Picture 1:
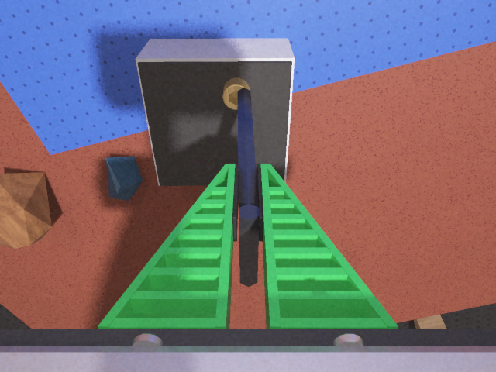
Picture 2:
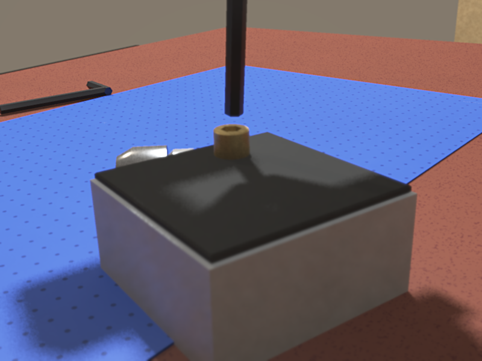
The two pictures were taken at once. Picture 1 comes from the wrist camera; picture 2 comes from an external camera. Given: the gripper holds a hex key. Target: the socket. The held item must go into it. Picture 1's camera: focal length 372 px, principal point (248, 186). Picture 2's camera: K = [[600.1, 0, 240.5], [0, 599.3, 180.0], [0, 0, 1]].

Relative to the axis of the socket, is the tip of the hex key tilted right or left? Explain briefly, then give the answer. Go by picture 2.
Tip at (233, 114)
30 mm back along its center line: (236, 25)
If it were straight, that would be at (231, 24)
The difference has a component of 4.9 px right
At about 3.11 px/mm, that's 4.9 / 3.11 = 1.6 mm
Its back end leans asin(1.6 / 30) = 3° that way, so its tip points left
So: Left
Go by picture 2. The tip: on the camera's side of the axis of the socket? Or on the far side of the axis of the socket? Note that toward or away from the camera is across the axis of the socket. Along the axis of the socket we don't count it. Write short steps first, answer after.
Picture 2: tip at (233, 114), socket at (231, 128)
Picture 1: tip at (244, 93), socket at (236, 98)
Let g be the gap along the axis, d the offset away from picture 2's camera, and s the offset to the right in picture 2
s ≈ 1.1 mm
In picture 2 it looks 4.7 mm out along the axis: 0.96 g + 0.29 d = 4.7
In picture 1 it looks -1.9 mm out along the axis: 0.4 g - 0.8 d + 0.46 s = -1.9
Solving: g = 3.5 mm, d = 4.7 mm
So: Far side
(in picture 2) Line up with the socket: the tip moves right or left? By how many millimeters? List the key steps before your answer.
Tip at (233, 114), socket at (231, 128)
Gap along the axis ≈ 3.5 mm
Pushed straight in, it lands at (234, 124)
Its miss has a component of 3.2 px right
Scale that way ≈ 2.95 px/mm
Offset = 3.2 / 2.95 = 1.1 mm
So: 1.1 mm left
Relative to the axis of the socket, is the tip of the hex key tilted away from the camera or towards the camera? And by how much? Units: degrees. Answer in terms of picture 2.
2 deg away
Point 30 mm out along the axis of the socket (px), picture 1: (234, 129)
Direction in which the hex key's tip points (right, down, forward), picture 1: [-0.03, -0.65, 0.76]
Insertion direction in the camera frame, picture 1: [-0.01, -0.60, 0.80]
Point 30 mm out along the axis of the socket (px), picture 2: (228, 38)
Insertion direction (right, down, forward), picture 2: [0.02, 0.93, 0.37]
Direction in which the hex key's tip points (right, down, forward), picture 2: [-0.03, 0.91, 0.41]
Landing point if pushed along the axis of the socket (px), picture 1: (244, 90)
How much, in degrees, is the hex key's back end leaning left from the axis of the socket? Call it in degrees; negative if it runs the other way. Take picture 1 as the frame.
-1
